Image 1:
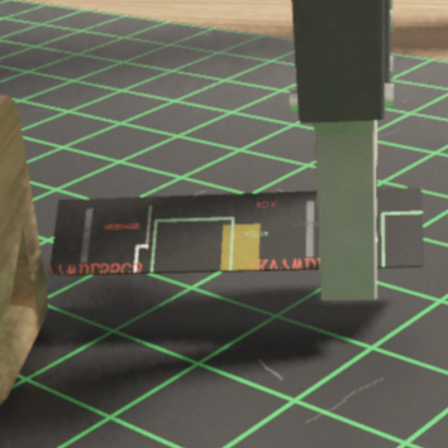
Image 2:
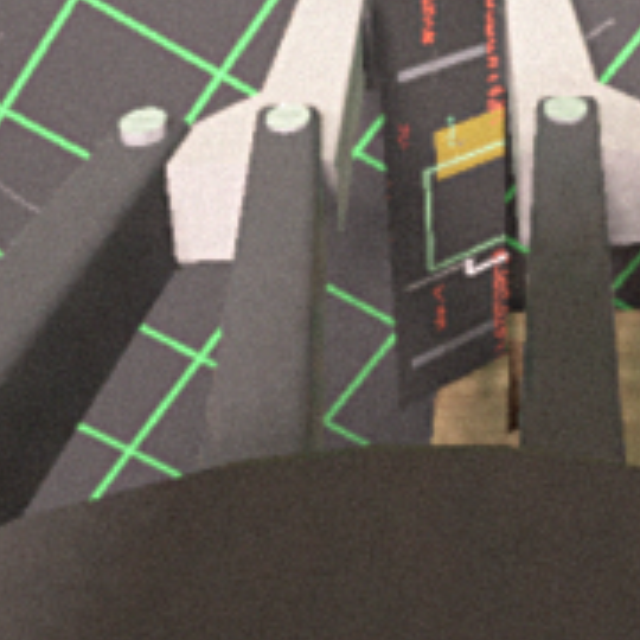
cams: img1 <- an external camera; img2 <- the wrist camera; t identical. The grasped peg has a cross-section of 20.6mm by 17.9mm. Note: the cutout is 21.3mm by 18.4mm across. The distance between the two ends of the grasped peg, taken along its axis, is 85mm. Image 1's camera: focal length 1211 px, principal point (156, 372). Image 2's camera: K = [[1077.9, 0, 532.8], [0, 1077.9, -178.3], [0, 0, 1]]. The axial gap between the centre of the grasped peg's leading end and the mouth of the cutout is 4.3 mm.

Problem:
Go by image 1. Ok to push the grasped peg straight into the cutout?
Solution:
No. Roll the grasped peg 3.1° clockwise, as seen from its back end. Move the grasped peg 7 mm down in the image and 17 mm towards the camera. Then slide it straight in.
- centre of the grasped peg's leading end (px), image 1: (59, 249)
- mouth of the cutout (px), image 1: (23, 279)
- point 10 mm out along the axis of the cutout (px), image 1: (66, 278)
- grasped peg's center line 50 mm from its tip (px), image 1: (269, 244)
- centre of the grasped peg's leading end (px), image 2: (437, 358)
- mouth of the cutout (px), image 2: (543, 381)
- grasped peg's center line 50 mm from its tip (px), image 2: (426, 101)
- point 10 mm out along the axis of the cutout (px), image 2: (543, 334)
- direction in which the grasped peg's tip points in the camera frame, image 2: [0.01, 0.95, 0.30]
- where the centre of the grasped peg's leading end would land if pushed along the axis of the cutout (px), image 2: (438, 379)
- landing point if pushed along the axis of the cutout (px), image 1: (42, 250)

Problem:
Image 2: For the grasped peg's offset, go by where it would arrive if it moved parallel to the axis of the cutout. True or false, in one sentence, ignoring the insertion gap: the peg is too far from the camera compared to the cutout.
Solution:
True, it is too far from the camera.
